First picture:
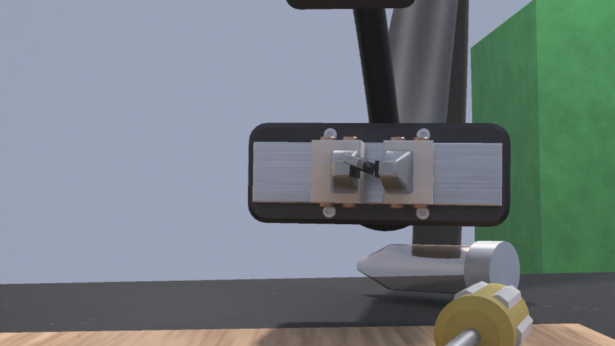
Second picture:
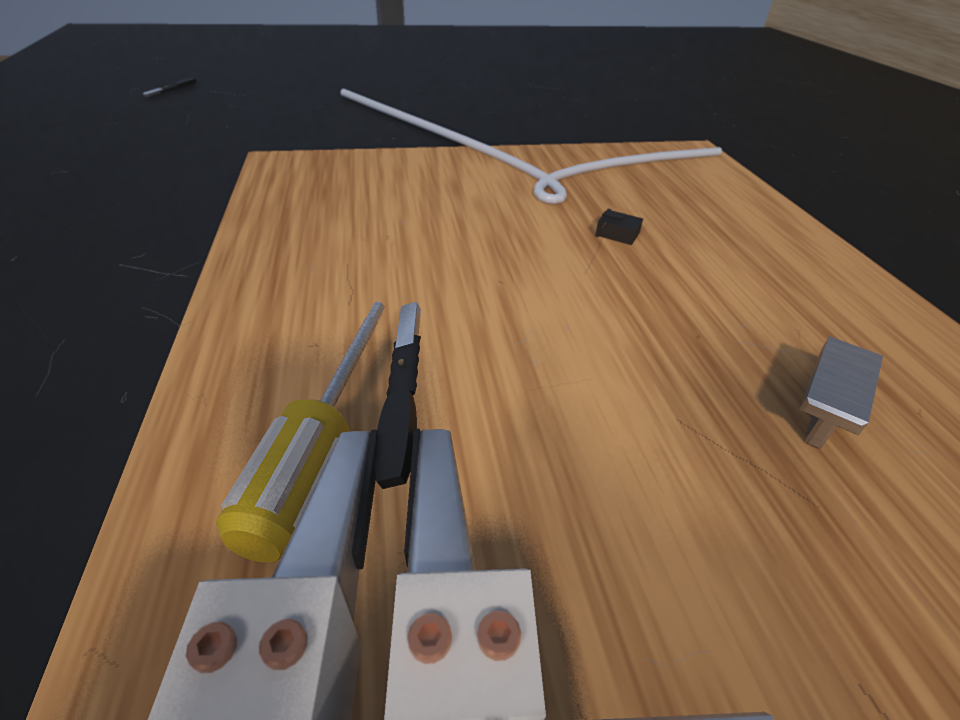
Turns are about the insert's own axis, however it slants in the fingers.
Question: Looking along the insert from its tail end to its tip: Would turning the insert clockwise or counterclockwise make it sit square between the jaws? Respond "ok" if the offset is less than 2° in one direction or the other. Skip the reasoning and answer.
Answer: clockwise
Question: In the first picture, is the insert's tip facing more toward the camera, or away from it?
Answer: toward
